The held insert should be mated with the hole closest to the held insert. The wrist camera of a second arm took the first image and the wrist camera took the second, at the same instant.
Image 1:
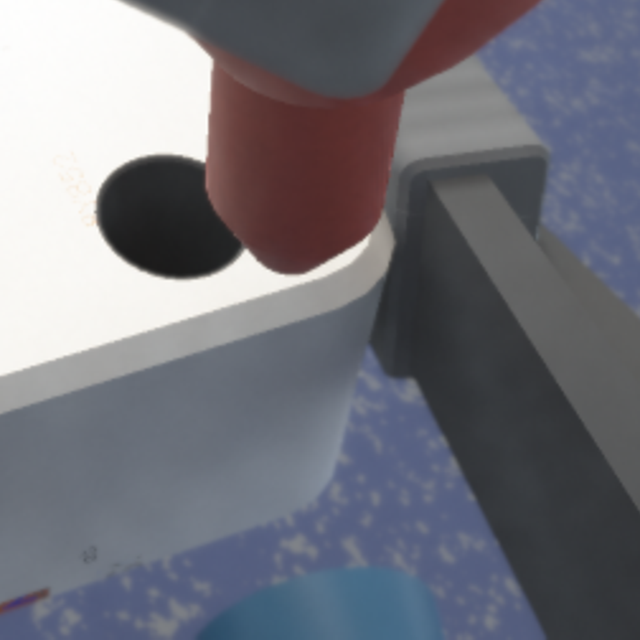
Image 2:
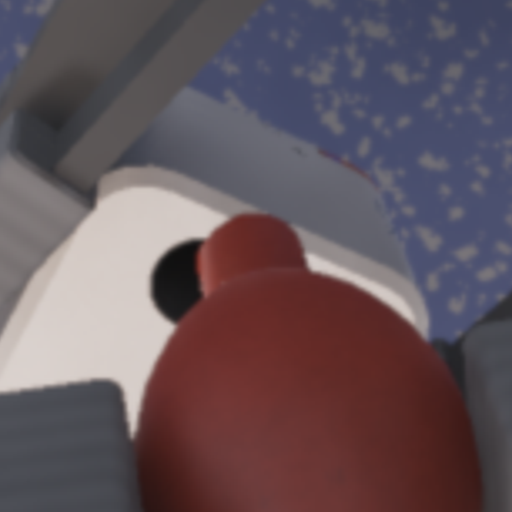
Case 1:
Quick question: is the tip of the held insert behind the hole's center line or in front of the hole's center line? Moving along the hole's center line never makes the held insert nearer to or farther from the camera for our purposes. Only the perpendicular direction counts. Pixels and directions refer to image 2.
In front
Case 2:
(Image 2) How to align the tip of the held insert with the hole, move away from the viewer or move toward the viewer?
Away
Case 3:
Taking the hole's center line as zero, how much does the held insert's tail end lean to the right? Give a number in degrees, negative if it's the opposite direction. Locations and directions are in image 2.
1
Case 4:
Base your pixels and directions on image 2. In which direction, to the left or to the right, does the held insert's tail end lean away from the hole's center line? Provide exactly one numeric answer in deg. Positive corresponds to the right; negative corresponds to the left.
1
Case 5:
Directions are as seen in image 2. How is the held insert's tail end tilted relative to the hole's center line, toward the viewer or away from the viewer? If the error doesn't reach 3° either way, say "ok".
ok
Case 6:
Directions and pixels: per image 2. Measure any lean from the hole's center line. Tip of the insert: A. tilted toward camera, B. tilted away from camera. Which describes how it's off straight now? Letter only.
A
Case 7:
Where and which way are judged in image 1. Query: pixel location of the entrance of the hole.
(172, 214)
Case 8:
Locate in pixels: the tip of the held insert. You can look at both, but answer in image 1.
(285, 243)
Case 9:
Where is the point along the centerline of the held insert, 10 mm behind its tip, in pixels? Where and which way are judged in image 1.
(301, 116)
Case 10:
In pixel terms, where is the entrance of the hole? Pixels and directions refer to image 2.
(201, 284)
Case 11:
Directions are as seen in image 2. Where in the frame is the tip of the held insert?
(245, 233)
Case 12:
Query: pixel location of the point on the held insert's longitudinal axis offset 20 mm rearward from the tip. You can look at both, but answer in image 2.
(276, 356)
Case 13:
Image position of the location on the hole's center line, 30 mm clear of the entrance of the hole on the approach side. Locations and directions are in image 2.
(230, 466)
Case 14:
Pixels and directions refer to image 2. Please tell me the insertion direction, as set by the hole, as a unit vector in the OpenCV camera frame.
[-0.10, -0.46, 0.88]
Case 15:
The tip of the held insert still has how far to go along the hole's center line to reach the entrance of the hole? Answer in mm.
8.4 mm
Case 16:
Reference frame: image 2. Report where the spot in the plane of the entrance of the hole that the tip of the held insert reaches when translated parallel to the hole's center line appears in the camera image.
(235, 192)
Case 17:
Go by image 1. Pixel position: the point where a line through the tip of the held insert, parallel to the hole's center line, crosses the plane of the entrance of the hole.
(269, 334)
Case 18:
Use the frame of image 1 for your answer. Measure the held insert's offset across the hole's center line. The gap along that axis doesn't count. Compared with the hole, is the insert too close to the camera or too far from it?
Too close
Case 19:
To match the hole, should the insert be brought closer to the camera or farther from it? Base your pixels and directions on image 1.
Farther
